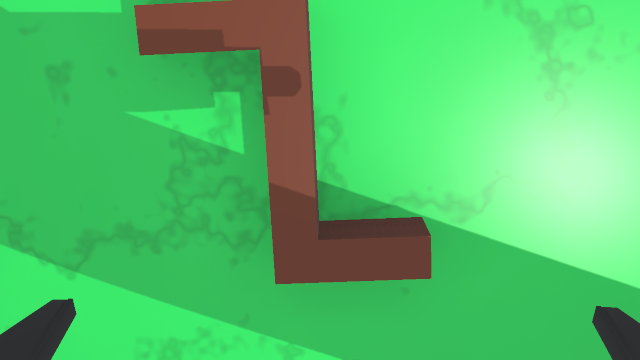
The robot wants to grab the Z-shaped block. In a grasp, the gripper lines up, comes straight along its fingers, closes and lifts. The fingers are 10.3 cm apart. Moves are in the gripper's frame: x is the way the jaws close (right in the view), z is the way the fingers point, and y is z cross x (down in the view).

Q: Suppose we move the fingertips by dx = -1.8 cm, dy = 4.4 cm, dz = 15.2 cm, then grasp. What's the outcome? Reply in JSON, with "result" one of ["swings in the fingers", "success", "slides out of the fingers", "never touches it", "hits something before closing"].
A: {"result": "success"}
